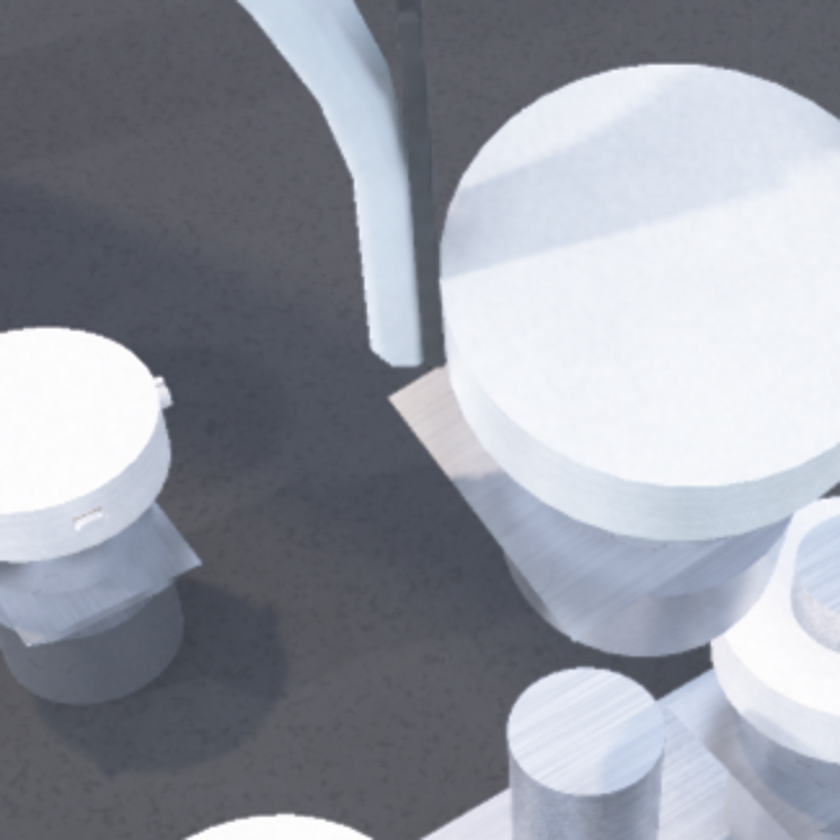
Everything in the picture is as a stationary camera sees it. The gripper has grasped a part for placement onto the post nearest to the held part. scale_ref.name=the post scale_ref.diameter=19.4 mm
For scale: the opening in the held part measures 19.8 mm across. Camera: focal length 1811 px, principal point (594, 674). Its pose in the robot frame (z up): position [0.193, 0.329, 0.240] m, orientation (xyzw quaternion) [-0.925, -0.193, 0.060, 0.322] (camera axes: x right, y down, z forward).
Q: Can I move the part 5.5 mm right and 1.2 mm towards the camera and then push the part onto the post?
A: Not yet. That move goes the wrong way. Tilt the part's tail end 2° left and 19° away from the camera, pivoting on its leading end. Shift the part 5.5 mm left and 1.2 mm towards the camera. Then push it straight on.

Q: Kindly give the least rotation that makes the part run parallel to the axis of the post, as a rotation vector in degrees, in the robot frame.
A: [-17, -9, 0]

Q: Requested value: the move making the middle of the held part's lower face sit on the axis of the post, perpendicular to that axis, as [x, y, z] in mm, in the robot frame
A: [-4.7, -3.1, 0.0]

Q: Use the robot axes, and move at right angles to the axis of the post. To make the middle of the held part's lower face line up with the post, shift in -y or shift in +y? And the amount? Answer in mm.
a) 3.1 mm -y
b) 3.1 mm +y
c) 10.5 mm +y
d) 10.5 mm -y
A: a

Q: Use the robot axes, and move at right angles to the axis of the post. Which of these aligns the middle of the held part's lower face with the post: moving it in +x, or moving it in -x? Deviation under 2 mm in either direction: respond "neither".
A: -x
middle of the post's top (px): (586, 730)
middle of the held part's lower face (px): (641, 525)
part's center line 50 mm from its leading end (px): (681, 274)
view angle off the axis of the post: 37°
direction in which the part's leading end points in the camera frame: [-0.04, 0.33, 0.94]

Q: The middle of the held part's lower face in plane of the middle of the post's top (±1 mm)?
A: no
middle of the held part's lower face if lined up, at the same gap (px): (589, 532)
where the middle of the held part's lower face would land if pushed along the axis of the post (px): (631, 723)
